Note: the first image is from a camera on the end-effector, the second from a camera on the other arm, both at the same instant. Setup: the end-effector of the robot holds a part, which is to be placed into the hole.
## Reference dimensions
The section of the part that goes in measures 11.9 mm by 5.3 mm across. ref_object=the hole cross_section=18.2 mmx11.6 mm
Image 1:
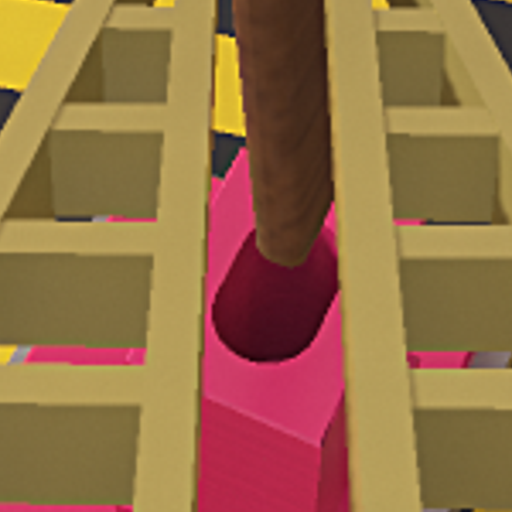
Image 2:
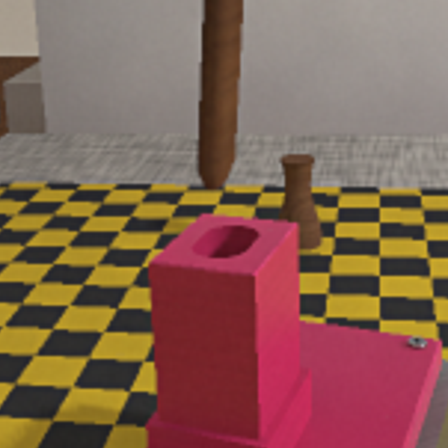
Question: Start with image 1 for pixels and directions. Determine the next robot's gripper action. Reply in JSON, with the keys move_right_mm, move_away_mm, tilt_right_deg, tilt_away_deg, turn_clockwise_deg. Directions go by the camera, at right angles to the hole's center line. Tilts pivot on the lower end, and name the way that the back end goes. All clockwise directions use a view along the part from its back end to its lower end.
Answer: {"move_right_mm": -1.7, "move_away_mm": 1.0, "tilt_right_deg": 5, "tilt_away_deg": -6, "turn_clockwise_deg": 0}
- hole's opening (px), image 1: x=279, y=287
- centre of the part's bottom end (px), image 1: x=299, y=238
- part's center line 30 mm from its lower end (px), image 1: x=284, y=39
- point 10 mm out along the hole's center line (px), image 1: x=282, y=239
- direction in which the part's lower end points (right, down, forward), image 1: [0.06, 0.71, 0.70]
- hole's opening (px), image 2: x=226, y=241
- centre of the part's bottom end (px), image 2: x=215, y=182
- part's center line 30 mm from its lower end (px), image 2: x=222, y=38
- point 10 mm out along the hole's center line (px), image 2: x=224, y=195
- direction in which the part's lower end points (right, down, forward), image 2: [-0.02, 0.92, 0.40]
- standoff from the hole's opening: 12.3 mm
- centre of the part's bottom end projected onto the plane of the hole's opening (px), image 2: x=217, y=239
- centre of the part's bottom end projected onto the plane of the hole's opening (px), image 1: x=295, y=296

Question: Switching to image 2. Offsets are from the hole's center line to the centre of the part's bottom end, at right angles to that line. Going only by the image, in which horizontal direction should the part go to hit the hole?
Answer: Rightward

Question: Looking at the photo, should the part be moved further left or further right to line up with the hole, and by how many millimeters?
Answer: Further right, 1.7 mm
